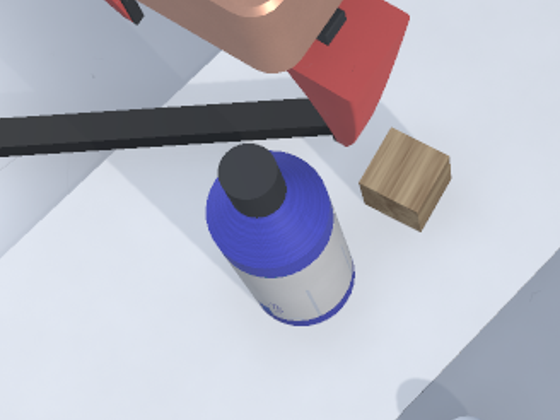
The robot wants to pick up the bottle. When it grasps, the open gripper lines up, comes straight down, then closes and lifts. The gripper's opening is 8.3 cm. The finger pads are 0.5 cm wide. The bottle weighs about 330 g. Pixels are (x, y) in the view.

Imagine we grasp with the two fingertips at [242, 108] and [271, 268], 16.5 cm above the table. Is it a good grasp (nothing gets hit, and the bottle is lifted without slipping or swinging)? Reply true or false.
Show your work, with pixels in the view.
Way in: clear.
The fingers overlap it by 2.1 cm from their tips.
Width at the pads: 2.7 cm
Once gripped, the pads press on it head-on.
Weight: about 330 g
Center of mass: [283, 239], 0.2 cm horizontally from the middle of where it's gripped
The pads can hold that.
Answer: true
